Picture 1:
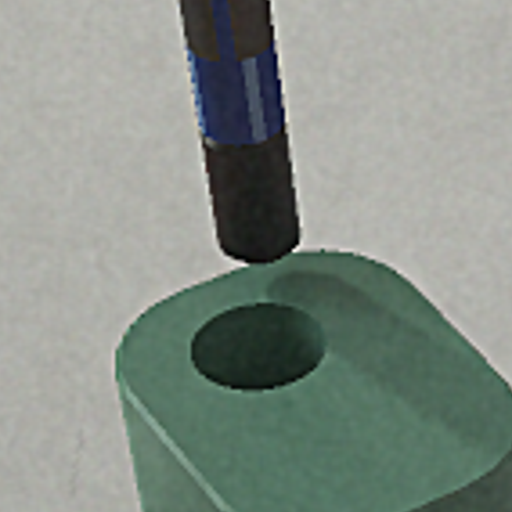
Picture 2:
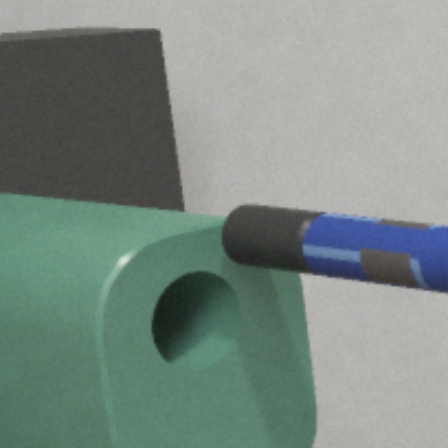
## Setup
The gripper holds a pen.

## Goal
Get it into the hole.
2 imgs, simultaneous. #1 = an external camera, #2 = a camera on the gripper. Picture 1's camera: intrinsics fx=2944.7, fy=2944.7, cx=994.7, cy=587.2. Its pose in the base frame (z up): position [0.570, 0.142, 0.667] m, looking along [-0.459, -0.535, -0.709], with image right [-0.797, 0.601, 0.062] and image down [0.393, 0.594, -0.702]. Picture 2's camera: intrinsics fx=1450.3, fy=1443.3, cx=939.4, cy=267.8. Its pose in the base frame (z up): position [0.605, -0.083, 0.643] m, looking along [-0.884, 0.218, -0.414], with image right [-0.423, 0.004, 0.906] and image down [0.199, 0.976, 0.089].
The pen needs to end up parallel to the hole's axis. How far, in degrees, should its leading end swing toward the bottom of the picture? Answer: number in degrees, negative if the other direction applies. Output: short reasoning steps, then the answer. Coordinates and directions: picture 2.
Leading end at [242, 233]
20 mm back along its center line: [372, 250]
If it were straight, that would be at [372, 248]
The difference has a component of 1.8 px toward the bottom of the picture
At about 9.2 px/mm, that's 1.8 / 9.2 = 0.2 mm
Its back end leans asin(0.2 / 20) = 1° that way, so its leading end points toward the top of the picture
Answer: 1
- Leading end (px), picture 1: [260, 246]
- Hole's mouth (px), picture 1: [259, 346]
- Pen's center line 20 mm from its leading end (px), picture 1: [232, 56]
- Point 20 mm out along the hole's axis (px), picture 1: [230, 156]
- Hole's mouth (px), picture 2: [197, 320]
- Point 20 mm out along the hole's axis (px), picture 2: [327, 340]
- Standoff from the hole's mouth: 2.3 mm
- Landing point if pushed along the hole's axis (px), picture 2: [228, 232]
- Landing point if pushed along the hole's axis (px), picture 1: [263, 266]
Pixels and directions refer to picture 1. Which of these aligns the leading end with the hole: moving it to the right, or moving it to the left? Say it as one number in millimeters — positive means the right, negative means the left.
-1.4
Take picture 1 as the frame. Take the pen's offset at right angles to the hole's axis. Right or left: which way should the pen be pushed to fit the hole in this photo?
It should be pushed to the left.
